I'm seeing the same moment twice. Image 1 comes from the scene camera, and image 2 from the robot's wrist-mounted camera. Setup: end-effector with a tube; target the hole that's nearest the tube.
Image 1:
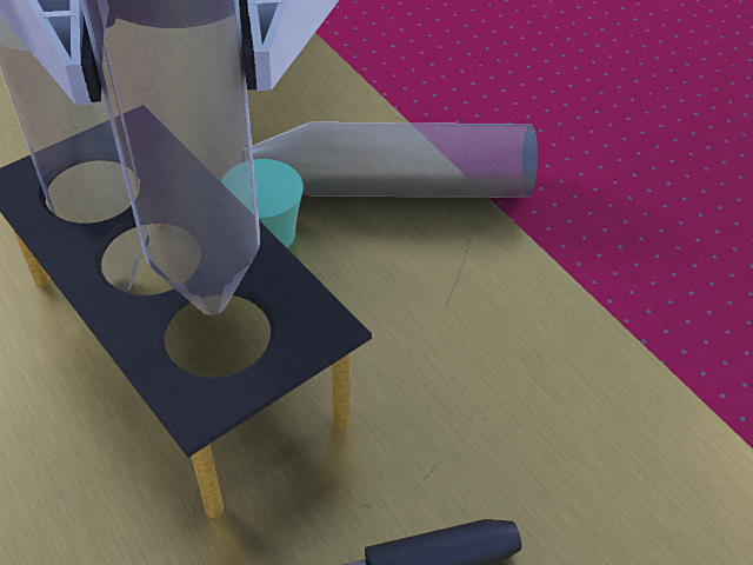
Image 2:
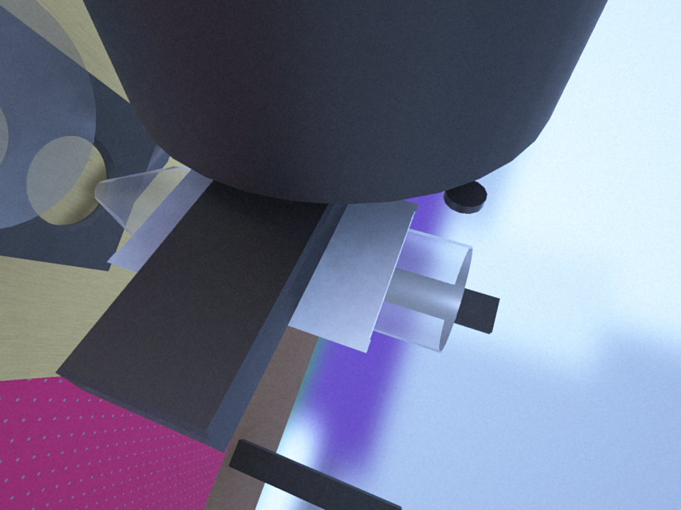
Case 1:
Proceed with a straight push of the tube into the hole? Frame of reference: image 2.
Yes. It's lined up and straight, so push it straight in.
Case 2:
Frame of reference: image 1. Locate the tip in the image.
x=212, y=304
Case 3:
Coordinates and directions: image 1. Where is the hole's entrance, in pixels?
x=217, y=330
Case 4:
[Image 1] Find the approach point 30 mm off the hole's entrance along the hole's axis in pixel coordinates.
x=203, y=252
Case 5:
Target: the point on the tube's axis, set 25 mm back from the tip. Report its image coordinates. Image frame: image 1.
x=201, y=236
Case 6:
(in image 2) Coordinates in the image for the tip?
x=103, y=191
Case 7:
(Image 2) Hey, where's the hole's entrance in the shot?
x=75, y=183
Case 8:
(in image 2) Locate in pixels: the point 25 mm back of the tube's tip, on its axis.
x=176, y=213
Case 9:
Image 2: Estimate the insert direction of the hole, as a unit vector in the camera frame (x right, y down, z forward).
[-0.94, -0.28, 0.21]
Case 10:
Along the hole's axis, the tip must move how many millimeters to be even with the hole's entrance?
10 mm
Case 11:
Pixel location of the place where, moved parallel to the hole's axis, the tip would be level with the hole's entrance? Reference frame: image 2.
x=75, y=182
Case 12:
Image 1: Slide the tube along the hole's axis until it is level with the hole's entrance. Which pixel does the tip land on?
x=217, y=329
